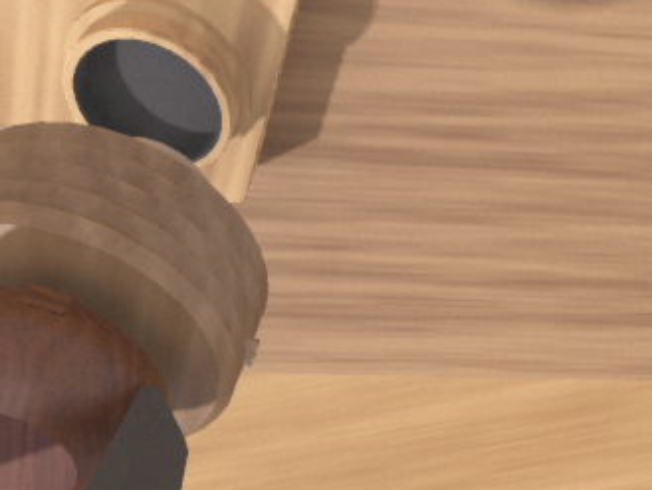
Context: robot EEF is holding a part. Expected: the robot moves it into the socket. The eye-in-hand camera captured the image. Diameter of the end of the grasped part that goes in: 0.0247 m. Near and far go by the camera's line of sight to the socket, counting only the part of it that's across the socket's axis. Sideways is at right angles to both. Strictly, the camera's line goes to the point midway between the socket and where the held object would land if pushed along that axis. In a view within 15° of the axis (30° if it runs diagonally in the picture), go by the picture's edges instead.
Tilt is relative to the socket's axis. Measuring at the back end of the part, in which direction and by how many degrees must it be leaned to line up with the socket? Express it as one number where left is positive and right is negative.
-3°
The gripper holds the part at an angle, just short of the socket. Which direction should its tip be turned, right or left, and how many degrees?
Left, 3 degrees
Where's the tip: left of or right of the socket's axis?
Right
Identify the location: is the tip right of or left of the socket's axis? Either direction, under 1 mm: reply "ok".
Right
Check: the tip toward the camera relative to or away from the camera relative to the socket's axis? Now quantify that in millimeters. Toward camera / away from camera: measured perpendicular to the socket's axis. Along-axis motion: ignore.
Away, 0.9 mm
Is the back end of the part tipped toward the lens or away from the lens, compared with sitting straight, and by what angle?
Away from the lens, 2°
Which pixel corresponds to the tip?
[152, 191]
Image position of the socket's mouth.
[148, 105]
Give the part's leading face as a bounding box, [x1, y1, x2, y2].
[86, 136, 215, 241]
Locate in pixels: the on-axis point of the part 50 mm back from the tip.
[50, 371]
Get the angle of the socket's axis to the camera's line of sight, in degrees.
35°
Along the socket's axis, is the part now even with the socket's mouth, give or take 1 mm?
No
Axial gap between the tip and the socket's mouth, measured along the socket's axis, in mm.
23.4 mm
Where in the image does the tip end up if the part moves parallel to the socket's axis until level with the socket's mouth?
[181, 127]
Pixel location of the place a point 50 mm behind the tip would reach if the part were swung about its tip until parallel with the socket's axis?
[70, 371]
